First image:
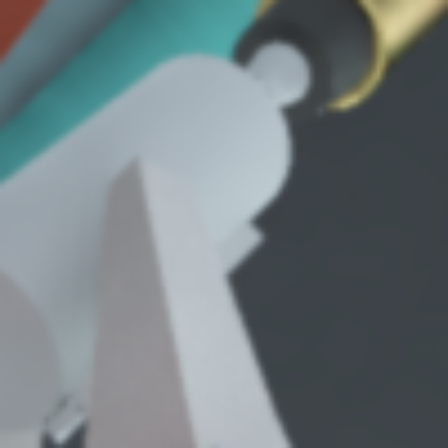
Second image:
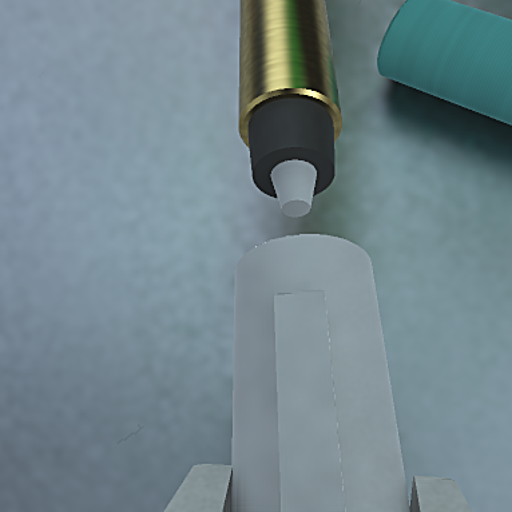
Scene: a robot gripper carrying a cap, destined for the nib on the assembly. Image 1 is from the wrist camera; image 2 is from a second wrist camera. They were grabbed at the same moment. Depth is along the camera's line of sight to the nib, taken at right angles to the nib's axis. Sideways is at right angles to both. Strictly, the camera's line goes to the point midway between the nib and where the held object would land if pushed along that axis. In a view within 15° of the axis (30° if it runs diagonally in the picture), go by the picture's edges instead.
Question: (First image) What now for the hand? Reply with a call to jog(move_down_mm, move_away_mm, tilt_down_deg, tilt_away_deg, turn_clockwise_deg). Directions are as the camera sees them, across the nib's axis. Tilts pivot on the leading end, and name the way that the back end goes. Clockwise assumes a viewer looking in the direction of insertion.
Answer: jog(-0.3, -0.4, 0, 0, 0)
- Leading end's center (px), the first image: (210, 137)
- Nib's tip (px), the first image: (255, 94)
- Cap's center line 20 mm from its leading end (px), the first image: (114, 219)
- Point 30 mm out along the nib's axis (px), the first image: (118, 212)
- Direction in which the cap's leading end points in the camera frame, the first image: [0.57, -0.52, 0.64]
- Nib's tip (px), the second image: (296, 208)
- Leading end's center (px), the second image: (303, 270)
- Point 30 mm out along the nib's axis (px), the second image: (309, 420)
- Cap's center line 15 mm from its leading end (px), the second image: (311, 380)
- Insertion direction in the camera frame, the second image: [-0.06, -0.79, 0.61]
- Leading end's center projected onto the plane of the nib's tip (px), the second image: (298, 207)
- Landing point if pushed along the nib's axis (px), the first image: (254, 98)
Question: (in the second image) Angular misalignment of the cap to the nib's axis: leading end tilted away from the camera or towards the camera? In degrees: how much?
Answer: 0.1° towards
